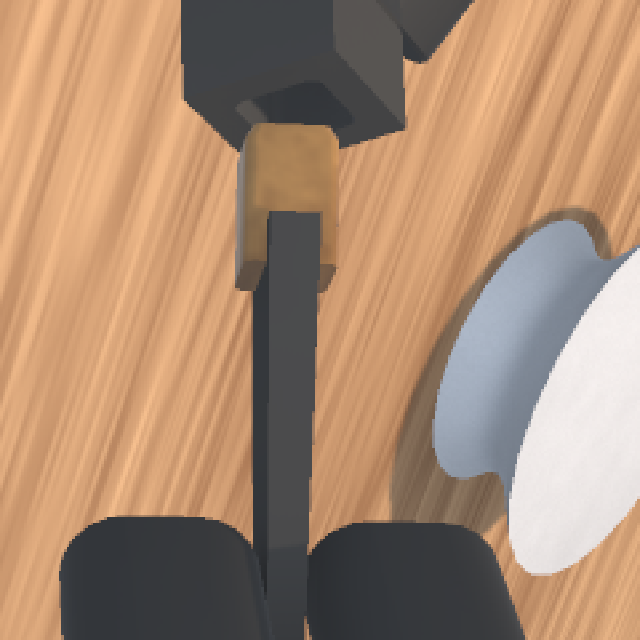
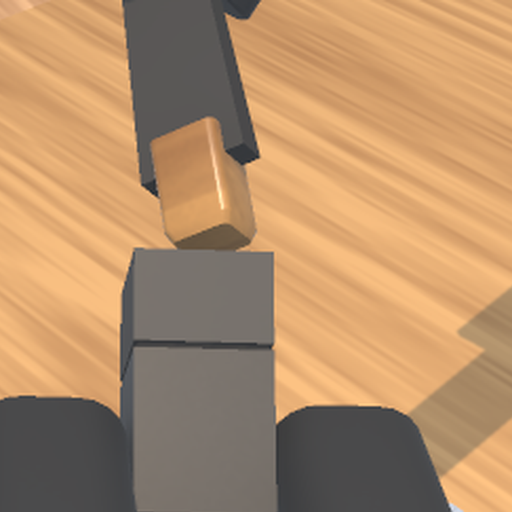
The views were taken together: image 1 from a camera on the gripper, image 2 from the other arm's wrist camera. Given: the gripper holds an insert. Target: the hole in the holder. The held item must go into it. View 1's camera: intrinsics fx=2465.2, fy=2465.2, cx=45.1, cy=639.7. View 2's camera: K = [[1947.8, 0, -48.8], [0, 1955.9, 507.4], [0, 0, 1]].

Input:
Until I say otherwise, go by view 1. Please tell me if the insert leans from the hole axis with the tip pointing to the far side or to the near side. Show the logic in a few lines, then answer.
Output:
If it were straight, the insert would be seen about 59° from end-on
It's seen about 68° from end-on
Its tail end leans 68 - 59 = 9° to the far side, so its tip points to the near side
Final answer: near side

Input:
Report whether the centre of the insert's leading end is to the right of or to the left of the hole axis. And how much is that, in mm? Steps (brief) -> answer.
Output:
Tip at [287, 139], hole at [295, 114]
Gap along the axis ≈ 3.0 mm
Pushed straight in, it lands at [286, 103]
Its miss has a component of 8.6 px left
Scale that way ≈ 13.96 px/mm
Offset = 8.6 / 13.96 = 0.6 mm
Final answer: left, 0.6 mm

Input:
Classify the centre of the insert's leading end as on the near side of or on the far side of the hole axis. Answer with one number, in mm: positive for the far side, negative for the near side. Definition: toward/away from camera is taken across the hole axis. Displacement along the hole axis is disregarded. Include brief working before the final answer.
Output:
View 1: tip at [287, 139], hole at [295, 114]
View 2: tip at [212, 243], hole at [194, 274]
Let g be the gap along the axis, d the offset away from view 1's camera, and s the offset to the right in view 1
s ≈ -0.6 mm
In view 1 it looks 1.7 mm out along the axis: 0.85 g + 0.53 d = 1.7
In view 2 it looks 1.6 mm across the axis (right is positive): -0.95 d - 0.31 s = 1.6
Solving: g = 2.9 mm, d = -1.5 mm
Final answer: -1.5

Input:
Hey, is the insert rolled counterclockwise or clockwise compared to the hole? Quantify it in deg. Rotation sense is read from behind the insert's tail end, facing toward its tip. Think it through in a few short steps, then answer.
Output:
Across its tip, its midline runs from [248, 137] to [326, 140]
Matched to the hole, that would run from [253, 145] to [323, 132]
So it's rolled about 34° clockwise
Final answer: clockwise, 34°

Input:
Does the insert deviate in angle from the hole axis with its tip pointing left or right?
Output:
right

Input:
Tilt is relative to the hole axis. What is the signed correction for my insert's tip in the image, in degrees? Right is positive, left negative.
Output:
-3°

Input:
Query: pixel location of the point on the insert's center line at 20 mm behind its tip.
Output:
[282, 410]

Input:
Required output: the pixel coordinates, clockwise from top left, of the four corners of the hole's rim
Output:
[231, 105], [317, 77], [359, 122], [274, 148]

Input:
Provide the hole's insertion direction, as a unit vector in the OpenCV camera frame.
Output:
[0.01, -0.94, 0.34]

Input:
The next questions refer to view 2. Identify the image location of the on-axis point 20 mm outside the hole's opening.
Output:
[193, 68]

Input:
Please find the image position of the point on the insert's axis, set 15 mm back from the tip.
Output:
[187, 98]

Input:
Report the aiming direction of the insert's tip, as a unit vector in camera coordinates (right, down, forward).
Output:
[0.11, 0.93, -0.34]

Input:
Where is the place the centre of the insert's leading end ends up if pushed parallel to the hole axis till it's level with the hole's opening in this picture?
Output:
[213, 274]
